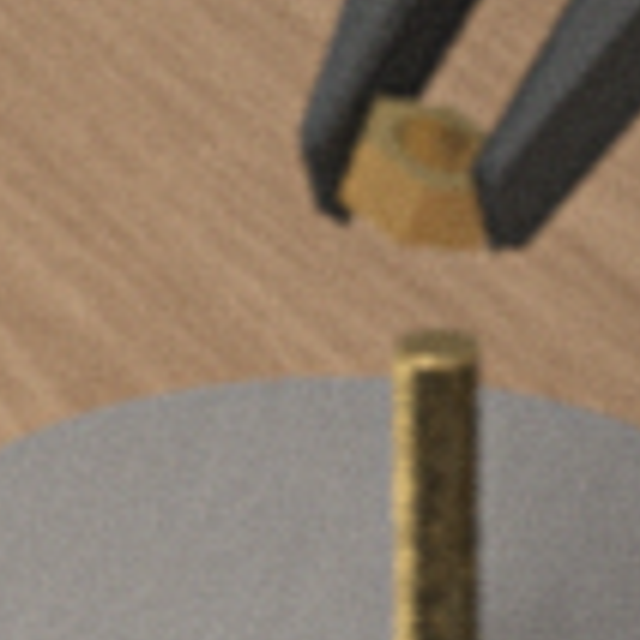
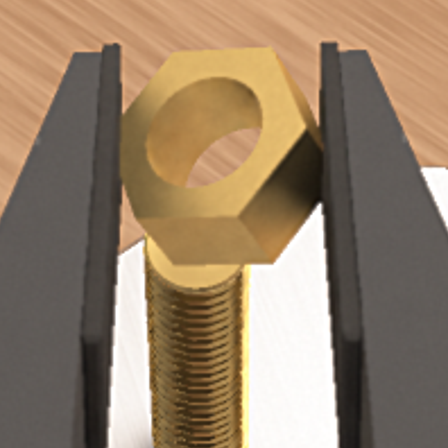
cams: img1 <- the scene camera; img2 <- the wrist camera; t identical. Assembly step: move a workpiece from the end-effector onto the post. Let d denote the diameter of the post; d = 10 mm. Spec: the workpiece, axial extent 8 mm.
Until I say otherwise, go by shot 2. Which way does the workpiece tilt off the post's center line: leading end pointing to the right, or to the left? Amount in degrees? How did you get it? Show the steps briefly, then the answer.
Leading end at (241, 181)
10 mm back along its center line: (197, 122)
If it were straight, that would be at (242, 117)
The difference has a component of 44.9 px to the left
At about 12.03 px/mm, that's 44.9 / 12.03 = 3.7 mm
Its top leans asin(3.7 / 10) = 22° that way, so its leading end points to the right
So: 22° right
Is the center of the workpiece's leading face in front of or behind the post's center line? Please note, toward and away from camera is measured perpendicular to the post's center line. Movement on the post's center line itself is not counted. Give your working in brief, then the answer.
Shot 2: leading end at (241, 181), post at (196, 243)
Shot 1: leading end at (414, 207), post at (437, 344)
Let g be the gap along the axis, d the offset away from shot 2's camera, and s the offset to the right in shot 2
s ≈ 4.0 mm
In shot 2 it looks 5.1 mm out along the axis: 0.51 g + 0.86 d - 0.01 s = 5.1
In shot 1 it looks 15.1 mm out along the axis: 0.91 g - 0.36 d + 0.18 s = 15.1
Solving: g = 14.7 mm, d = -2.7 mm
So: In front
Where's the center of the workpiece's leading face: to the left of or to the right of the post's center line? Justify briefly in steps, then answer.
Leading end at (241, 181), post at (196, 243)
Gap along the axis ≈ 14.7 mm
Pushed straight on, it lands at (241, 269)
Its miss has a component of 44.3 px to the right
Scale that way ≈ 11.05 px/mm
Offset = 44.3 / 11.05 = 4.0 mm
So: Right
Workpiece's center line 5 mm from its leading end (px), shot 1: (429, 171)
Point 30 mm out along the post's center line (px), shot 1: (436, 91)
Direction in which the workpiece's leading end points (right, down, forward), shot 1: [-0.32, 0.78, 0.53]
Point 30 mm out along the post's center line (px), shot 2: (193, 53)
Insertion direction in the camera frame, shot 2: [0.00, 0.68, 0.73]
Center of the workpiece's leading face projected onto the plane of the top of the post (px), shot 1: (414, 329)
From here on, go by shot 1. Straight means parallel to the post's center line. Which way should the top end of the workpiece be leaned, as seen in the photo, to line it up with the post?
Left
